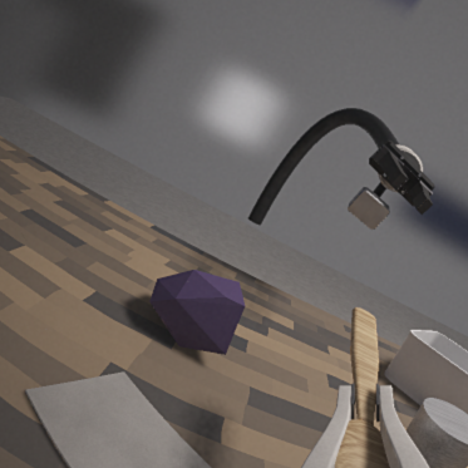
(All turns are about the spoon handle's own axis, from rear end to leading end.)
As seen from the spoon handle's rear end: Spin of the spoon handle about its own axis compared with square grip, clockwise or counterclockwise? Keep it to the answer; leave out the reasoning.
Clockwise
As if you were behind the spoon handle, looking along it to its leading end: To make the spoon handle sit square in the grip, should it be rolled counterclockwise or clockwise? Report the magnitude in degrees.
Counterclockwise, 32°
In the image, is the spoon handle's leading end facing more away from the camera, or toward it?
Away
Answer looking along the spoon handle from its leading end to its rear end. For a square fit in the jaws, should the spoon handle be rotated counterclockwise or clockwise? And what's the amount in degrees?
Clockwise, 32°
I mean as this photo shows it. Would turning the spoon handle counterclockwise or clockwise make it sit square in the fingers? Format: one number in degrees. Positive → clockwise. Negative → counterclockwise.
-32
